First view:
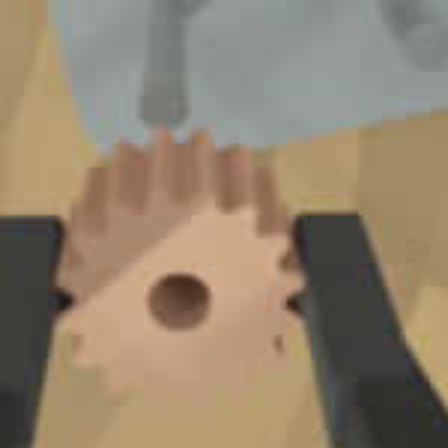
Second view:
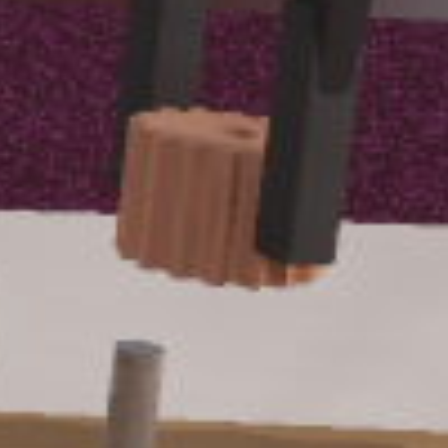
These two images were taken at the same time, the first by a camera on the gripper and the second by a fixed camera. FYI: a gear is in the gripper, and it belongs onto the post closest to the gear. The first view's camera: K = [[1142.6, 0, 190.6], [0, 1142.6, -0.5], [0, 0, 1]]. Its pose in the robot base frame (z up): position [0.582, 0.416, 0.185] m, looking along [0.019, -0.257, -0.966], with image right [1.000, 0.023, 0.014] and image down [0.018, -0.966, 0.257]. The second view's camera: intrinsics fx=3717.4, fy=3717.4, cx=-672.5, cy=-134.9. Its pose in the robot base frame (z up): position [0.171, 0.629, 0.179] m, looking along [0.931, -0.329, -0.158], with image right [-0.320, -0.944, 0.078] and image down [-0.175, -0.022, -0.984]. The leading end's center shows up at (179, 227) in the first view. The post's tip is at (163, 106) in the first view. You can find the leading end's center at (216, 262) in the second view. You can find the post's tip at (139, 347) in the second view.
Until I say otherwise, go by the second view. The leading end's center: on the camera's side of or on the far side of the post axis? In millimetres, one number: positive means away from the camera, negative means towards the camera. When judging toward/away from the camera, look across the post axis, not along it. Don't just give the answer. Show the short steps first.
The second view: leading end at (216, 262), post at (139, 347)
The first view: leading end at (179, 227), post at (163, 106)
Let g be the gap along the axis, d the offset away from the second view's camera, and s the offset to the right in the second view
s ≈ 8.5 mm
In the second view it looks 12.5 mm out along the axis: 0.97 g + 0.26 d = 12.5
In the first view it looks 2.2 mm across the axis (right is positive): 0.84 d - 0.54 s = 2.2
Solving: g = 10.7 mm, d = 8.1 mm
Final answer: 8.1

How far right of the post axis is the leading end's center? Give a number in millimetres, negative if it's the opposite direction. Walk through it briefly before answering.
Leading end at (216, 262), post at (139, 347)
Gap along the axis ≈ 10.8 mm
Pushed straight on, it lands at (206, 340)
Its miss has a component of 65.7 px right
Scale that way ≈ 7.76 px/mm
Offset = 65.7 / 7.76 = 8.5 mm
Final answer: 8.5

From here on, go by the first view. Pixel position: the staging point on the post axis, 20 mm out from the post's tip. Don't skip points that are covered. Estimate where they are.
(162, 169)

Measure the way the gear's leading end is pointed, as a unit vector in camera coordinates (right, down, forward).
[-0.01, -0.26, 0.97]

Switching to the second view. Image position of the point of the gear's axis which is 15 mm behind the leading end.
(229, 152)

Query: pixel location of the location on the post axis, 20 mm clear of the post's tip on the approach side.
(157, 199)

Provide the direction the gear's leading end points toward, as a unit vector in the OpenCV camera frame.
[-0.08, 0.98, 0.16]

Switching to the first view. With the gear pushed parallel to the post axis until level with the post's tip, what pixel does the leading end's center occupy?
(178, 190)
